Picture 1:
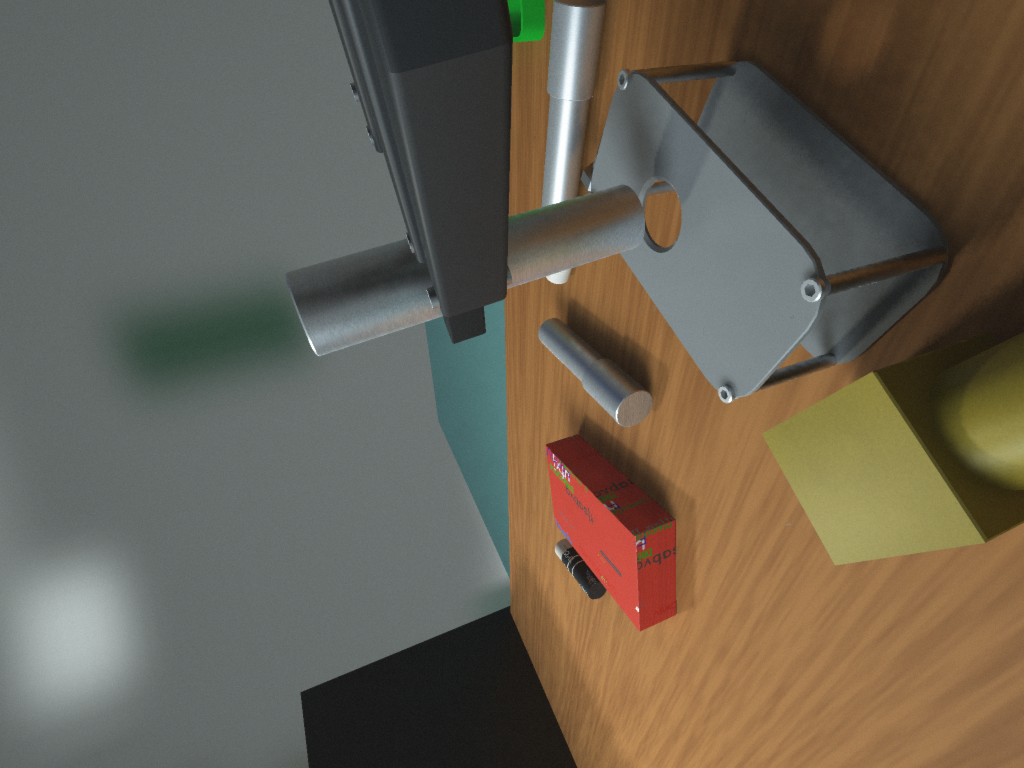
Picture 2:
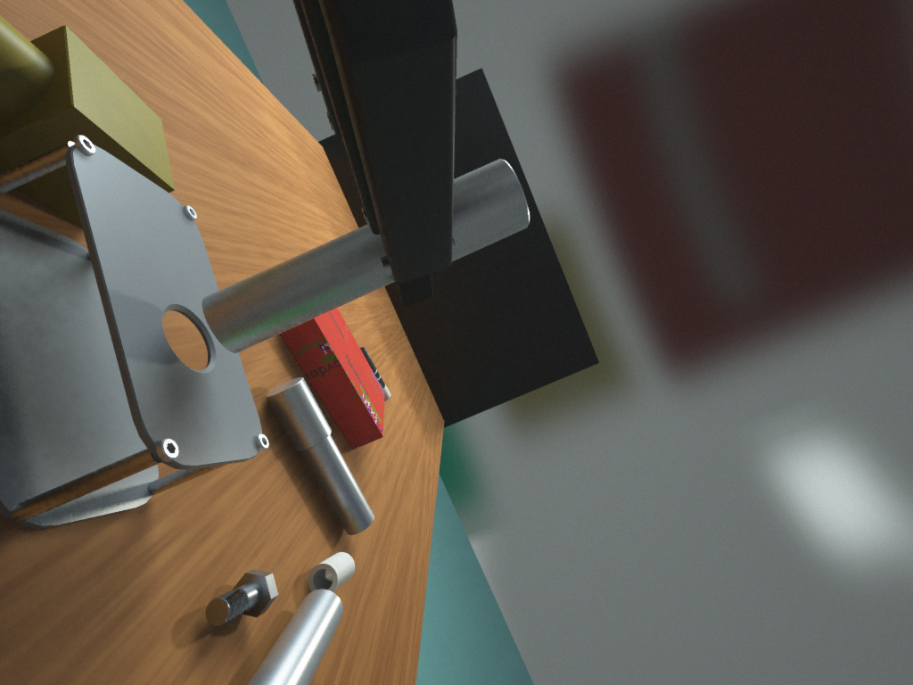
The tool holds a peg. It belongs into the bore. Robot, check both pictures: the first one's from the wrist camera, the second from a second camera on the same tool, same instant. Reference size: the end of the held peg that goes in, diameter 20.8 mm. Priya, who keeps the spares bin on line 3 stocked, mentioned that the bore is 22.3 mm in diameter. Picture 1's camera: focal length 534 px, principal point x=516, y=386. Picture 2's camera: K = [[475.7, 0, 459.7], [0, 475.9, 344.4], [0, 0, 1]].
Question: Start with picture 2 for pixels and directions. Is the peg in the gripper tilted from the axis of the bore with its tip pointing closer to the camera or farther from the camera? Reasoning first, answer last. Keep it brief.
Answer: If it were straight, the peg would be seen about 64° from end-on
It's seen about 69° from end-on
Its tail end leans 69 - 64 = 5° farther from the camera, so its tip points closer to the camera
So: closer
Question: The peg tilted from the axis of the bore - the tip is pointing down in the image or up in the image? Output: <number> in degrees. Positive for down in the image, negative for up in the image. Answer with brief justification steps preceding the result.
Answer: Tip at x=222, y=324
50 mm back along its center line: x=360, y=262
If it were straight, that would be at x=359, y=264
The difference has a component of 1.5 px up in the image
At about 3.1 px/mm, that's 1.5 / 3.1 = 0.5 mm
Its tail end leans asin(0.5 / 50) = 1° that way, so its tip points down in the image
So: 1
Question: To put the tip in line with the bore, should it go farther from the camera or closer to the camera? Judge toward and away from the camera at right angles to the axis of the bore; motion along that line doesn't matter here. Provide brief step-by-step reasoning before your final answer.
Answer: Picture 2: tip at x=222, y=324, bore at x=190, y=338
Picture 1: tip at x=626, y=217, bore at x=658, y=215
Let g be the gap along the axis, d the offset away from picture 2's camera, and s the offset downward in picture 2
s ≈ 0.0 mm
In picture 2 it looks 10.3 mm out along the axis: 0.87 g + 0.49 d = 10.3
In picture 1 it looks -1.4 mm across the axis (down is positive): 0.94 d - 0.35 s = -1.4
Solving: g = 12.7 mm, d = -1.5 mm
So: farther
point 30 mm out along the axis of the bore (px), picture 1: x=580, y=230
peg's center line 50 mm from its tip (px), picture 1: x=488, y=259
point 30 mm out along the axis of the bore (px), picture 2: x=271, y=303
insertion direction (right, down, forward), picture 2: [-0.92, 0.39, 0.04]
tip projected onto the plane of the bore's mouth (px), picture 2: x=188, y=339
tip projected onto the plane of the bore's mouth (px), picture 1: x=658, y=211
